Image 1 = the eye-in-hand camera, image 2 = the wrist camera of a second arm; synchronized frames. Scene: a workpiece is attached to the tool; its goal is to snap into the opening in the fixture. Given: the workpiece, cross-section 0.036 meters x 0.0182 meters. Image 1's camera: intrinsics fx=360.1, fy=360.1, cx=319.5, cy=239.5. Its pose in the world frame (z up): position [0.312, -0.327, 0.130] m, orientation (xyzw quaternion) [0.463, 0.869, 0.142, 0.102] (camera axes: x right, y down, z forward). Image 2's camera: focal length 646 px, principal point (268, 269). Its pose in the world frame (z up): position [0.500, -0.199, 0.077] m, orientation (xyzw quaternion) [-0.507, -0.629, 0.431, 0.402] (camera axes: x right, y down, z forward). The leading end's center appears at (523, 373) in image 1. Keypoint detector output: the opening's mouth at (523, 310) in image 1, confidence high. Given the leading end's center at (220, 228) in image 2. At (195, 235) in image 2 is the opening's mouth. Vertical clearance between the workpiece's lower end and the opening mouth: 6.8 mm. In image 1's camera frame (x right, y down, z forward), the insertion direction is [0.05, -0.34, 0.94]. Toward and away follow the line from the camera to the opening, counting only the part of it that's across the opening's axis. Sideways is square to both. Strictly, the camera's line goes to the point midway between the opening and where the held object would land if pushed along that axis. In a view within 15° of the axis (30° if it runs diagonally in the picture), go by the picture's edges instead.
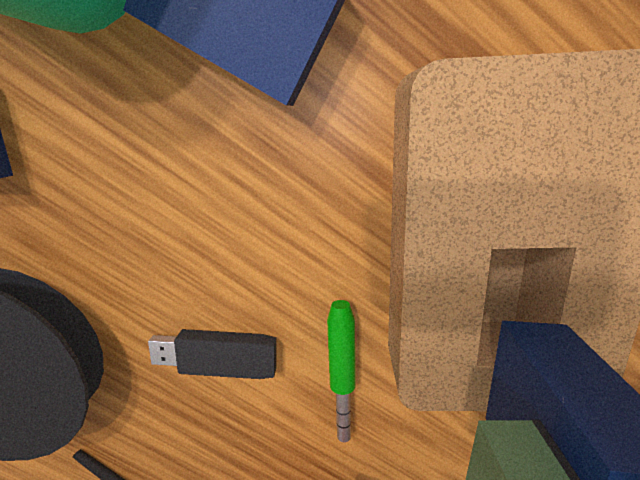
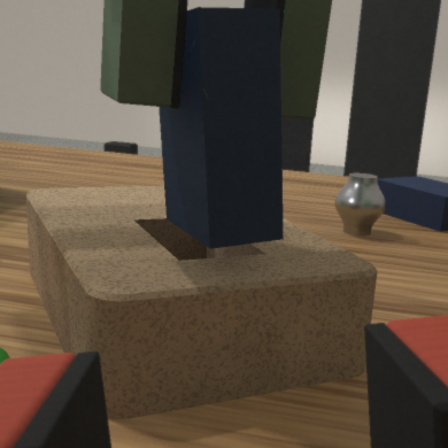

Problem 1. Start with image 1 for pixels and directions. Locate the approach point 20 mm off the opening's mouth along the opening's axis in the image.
(560, 351)

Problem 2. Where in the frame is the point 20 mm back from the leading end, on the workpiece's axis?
(556, 423)

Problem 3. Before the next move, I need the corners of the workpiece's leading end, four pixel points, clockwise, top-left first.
(501, 320), (566, 324), (544, 423), (485, 418)

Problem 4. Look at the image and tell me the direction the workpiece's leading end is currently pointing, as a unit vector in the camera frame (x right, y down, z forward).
[0.12, -0.29, 0.95]

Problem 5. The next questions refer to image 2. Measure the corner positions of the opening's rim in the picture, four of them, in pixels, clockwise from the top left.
(133, 219), (208, 216), (266, 254), (179, 260)

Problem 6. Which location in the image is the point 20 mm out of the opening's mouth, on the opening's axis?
(198, 164)

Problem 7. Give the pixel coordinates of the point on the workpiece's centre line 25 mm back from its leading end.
(216, 128)

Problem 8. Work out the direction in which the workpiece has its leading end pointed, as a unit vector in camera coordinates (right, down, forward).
[0.02, 0.96, 0.29]

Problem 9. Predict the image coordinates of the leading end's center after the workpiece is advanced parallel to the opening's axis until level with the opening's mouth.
(219, 254)

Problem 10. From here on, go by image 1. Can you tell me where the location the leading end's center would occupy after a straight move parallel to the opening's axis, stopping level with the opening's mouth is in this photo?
(513, 359)

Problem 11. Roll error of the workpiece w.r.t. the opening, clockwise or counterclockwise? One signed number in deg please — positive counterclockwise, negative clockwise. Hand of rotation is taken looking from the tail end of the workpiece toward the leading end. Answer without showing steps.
-2

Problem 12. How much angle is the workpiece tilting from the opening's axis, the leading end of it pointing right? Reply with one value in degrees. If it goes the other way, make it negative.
1

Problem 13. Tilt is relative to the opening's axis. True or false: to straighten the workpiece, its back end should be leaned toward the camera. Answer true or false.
false

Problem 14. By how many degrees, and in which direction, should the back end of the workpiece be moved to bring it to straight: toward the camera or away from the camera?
5°, away from the camera

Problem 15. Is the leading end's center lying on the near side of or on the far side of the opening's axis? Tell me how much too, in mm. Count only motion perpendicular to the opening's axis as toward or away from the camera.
14.2 mm to the far side

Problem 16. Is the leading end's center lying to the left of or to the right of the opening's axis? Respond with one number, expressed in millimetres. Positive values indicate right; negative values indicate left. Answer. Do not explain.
-11.7

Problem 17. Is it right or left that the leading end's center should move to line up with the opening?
Right

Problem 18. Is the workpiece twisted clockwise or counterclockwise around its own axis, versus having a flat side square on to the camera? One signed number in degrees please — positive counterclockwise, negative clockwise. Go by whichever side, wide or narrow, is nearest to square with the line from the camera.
-36

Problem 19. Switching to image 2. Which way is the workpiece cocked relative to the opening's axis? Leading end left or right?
Right

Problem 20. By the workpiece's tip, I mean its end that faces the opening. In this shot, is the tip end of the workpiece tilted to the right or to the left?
It's tilted to the right.
